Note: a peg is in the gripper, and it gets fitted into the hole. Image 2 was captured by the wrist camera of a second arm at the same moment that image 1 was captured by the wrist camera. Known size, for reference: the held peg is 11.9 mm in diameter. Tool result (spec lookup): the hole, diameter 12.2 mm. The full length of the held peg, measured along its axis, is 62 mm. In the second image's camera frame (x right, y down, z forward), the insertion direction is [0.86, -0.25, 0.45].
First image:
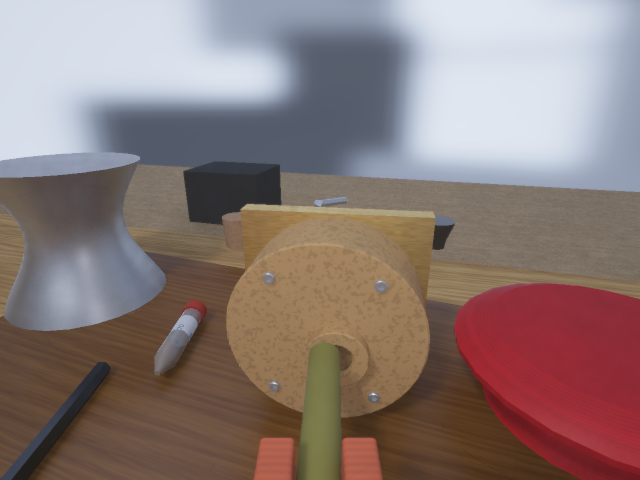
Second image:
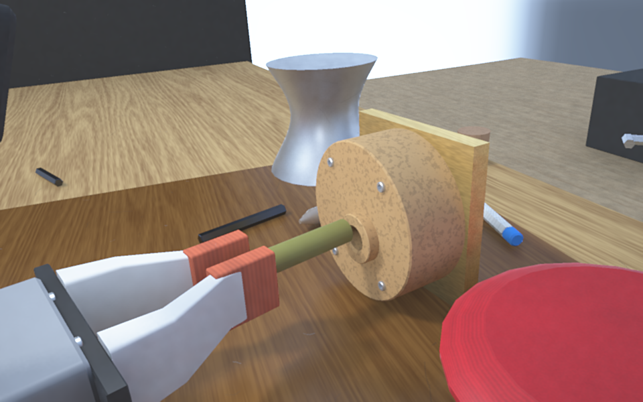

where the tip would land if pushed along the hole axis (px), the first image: (325, 351)
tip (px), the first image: (324, 355)
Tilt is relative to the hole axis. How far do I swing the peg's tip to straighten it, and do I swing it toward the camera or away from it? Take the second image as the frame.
5°, toward the camera
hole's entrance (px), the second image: (354, 239)
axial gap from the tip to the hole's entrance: 2 mm
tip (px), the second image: (345, 230)
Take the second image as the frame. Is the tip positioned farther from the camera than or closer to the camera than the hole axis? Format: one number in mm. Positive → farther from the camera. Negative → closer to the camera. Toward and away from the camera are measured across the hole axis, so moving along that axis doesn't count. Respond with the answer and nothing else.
+2
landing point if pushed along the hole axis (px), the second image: (348, 229)
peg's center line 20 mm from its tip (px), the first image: (322, 393)
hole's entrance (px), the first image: (336, 360)
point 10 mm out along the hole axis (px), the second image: (336, 245)
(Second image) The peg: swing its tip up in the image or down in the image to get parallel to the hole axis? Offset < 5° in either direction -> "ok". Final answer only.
ok
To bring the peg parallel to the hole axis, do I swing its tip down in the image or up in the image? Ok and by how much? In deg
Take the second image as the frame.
4° down
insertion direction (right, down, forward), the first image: [0.15, -0.36, 0.92]
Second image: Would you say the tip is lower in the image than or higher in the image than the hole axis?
higher
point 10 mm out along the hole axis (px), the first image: (333, 378)
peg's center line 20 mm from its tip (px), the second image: (312, 244)
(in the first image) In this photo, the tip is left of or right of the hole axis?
left
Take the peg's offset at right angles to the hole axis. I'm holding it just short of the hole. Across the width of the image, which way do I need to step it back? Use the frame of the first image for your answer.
To the right.
